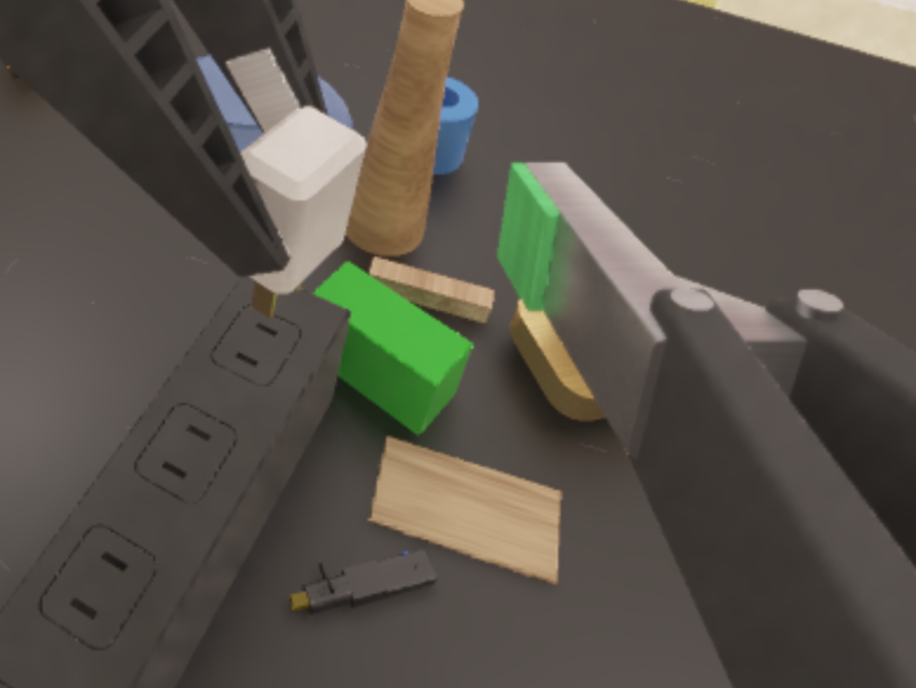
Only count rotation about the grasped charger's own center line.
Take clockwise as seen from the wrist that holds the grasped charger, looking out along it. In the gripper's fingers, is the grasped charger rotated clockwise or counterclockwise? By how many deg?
Clockwise, 15 degrees
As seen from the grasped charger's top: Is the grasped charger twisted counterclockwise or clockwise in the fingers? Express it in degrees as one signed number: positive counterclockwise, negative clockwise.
-15
